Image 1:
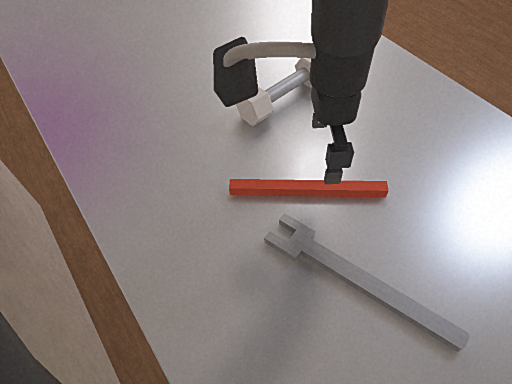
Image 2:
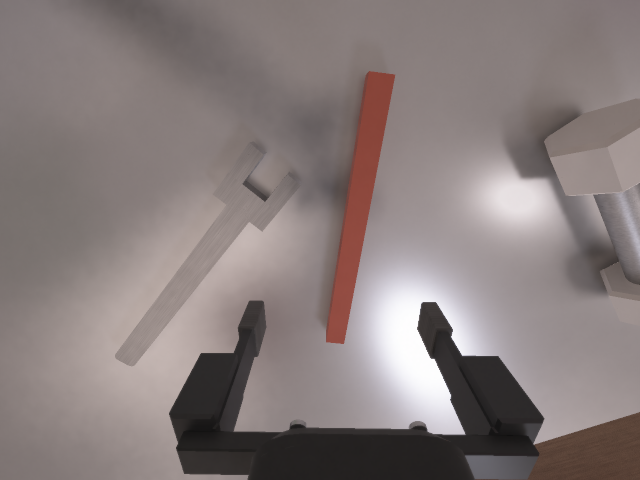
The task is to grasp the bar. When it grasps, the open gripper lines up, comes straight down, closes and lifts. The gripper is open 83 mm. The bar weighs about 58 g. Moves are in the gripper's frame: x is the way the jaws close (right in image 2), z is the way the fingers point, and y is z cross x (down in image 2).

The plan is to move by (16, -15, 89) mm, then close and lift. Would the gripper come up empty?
No.

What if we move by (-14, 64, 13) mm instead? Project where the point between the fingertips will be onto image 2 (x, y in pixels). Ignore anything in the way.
(317, 379)

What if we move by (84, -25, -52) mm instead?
(605, 355)
